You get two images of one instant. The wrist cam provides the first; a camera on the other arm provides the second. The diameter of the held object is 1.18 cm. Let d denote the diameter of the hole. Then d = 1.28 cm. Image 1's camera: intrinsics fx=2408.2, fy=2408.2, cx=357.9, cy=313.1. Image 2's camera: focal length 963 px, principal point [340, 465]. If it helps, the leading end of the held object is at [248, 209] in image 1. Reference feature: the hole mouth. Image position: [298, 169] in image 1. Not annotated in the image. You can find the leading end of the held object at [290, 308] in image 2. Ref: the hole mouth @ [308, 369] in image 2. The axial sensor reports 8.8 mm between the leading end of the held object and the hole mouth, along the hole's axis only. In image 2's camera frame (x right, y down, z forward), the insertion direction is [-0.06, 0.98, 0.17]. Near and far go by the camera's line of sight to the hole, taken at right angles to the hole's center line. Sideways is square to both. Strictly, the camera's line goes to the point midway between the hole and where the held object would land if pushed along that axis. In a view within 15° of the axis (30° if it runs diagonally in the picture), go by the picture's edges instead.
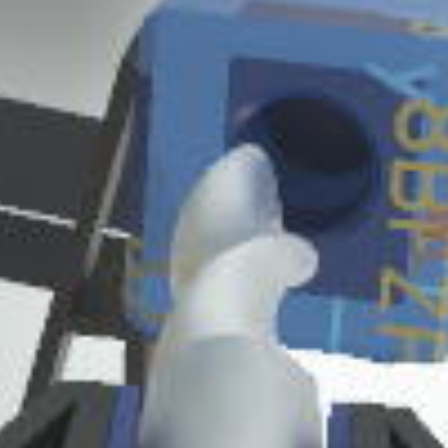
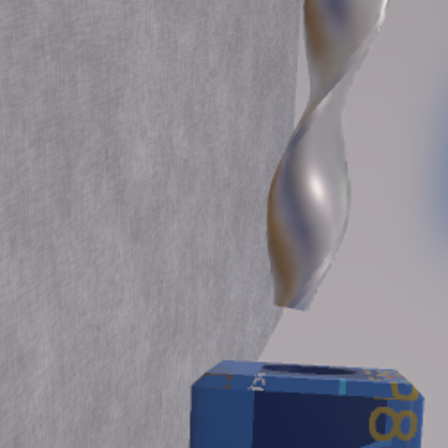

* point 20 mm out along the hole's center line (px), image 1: [265, 235]
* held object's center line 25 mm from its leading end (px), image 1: [241, 302]
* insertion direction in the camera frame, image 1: [0.11, -0.32, 0.94]
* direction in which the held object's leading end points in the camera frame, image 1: [-0.02, -0.32, 0.95]
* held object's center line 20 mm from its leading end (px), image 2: [316, 166]
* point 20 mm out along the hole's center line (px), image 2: [315, 230]
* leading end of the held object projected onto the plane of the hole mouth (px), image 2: [287, 369]
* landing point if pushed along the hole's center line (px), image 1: [263, 182]
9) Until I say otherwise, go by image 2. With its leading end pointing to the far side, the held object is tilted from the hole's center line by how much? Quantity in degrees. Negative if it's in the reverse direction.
-1
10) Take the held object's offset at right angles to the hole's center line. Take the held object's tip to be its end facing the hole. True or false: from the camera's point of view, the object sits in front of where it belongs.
True
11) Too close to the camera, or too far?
Too close.
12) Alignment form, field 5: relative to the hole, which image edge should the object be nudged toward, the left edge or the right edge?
Right edge
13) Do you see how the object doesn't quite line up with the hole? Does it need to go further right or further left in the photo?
It needs to go further right.
